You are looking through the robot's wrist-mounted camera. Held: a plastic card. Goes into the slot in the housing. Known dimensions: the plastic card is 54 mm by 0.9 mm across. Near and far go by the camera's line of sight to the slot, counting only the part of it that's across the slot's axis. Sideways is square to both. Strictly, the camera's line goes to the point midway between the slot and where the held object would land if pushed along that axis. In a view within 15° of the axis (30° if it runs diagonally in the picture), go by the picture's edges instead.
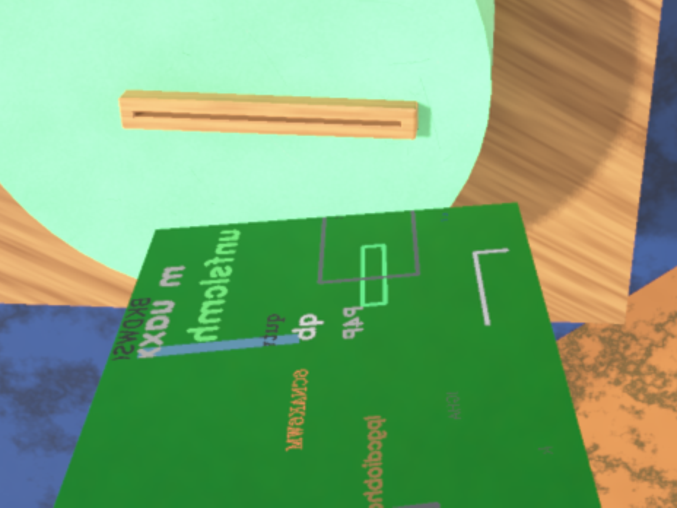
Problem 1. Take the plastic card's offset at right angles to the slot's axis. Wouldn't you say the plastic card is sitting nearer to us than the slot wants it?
Yes

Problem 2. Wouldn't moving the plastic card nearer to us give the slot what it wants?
No

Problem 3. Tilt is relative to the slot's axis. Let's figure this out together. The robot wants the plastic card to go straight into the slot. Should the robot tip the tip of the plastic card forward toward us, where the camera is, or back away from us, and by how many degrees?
Forward toward us, 4.4 degrees.

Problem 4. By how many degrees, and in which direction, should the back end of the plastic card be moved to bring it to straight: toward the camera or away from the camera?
4.4°, away from the camera

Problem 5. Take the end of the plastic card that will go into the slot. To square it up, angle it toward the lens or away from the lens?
Toward the lens

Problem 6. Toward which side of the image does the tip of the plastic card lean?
Left

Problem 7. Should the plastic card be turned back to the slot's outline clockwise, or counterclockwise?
clockwise

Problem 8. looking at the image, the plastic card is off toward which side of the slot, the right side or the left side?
the right side

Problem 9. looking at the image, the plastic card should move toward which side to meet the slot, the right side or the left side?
the left side
